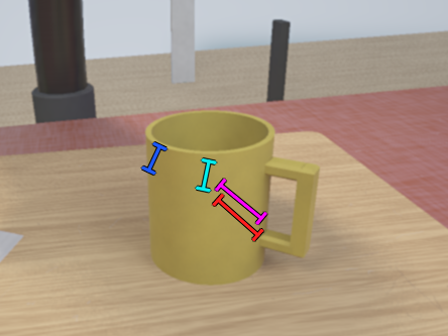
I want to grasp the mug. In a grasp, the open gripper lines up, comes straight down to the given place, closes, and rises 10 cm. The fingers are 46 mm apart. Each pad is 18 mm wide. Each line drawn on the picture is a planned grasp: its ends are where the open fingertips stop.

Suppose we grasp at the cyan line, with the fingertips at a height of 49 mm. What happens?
It's held firmly, and lifts cleanly.
